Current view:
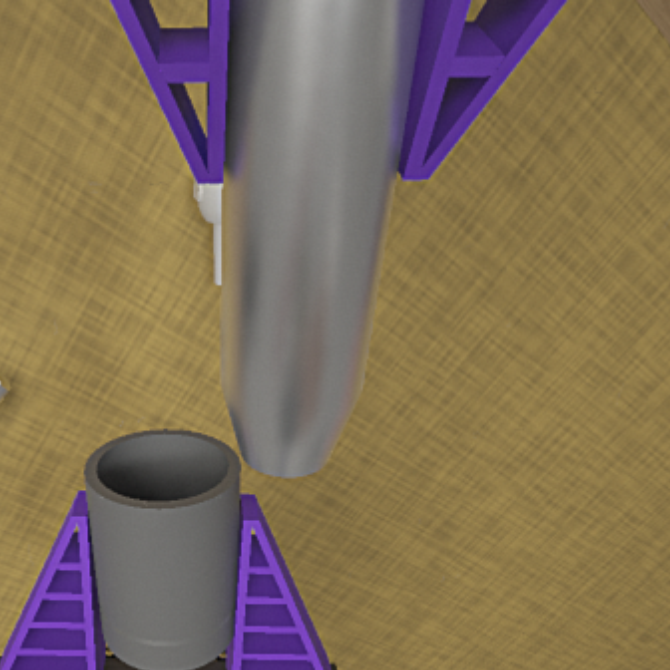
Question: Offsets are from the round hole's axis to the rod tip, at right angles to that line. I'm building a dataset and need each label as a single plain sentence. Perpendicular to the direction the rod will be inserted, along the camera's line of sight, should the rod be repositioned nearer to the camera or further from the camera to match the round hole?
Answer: It should be repositioned further from the camera.
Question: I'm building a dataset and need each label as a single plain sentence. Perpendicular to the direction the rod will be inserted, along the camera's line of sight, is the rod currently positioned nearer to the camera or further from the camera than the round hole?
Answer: It is positioned nearer to the camera.
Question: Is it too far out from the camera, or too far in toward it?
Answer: Too far in toward the camera, 17 mm.
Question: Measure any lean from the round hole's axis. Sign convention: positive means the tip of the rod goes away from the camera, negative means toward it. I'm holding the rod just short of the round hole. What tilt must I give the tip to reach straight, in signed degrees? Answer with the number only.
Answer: -5.2
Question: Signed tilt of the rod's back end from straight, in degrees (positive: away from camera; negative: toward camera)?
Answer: -5.2°
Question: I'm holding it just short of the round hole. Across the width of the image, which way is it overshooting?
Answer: To the right.
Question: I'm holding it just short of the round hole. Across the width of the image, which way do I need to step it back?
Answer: To the left.
